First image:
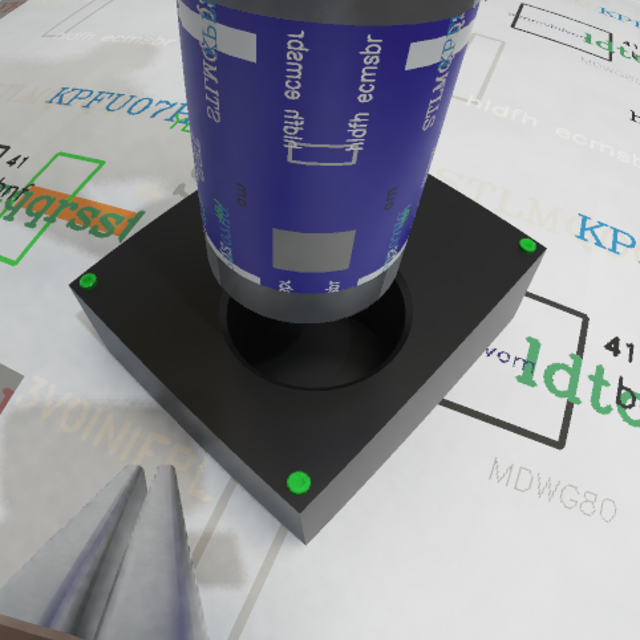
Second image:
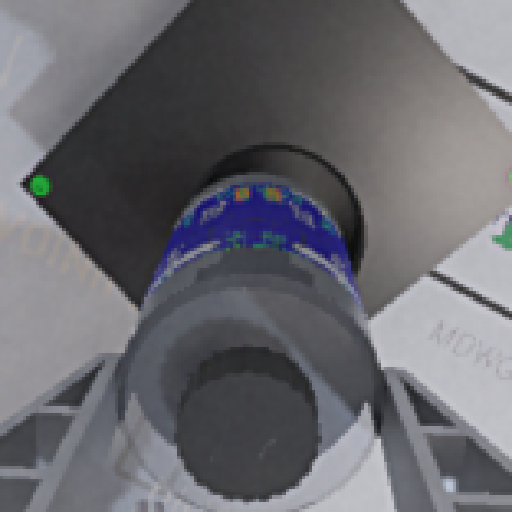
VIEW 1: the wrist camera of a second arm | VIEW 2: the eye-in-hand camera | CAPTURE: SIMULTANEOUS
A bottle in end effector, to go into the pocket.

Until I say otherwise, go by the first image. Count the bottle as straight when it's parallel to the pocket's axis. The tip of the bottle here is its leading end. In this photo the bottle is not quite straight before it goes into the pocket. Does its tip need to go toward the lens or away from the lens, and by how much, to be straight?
Toward the lens, 3°
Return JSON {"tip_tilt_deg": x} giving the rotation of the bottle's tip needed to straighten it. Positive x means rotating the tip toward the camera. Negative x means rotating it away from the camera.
{"tip_tilt_deg": 3}
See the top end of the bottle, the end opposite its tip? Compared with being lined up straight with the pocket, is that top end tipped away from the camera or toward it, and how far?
Toward the camera, 3 degrees.
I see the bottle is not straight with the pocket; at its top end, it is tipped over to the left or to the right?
It is tipped to the right.
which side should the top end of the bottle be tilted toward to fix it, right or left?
left
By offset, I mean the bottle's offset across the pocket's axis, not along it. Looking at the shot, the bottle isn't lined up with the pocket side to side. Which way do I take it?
Right
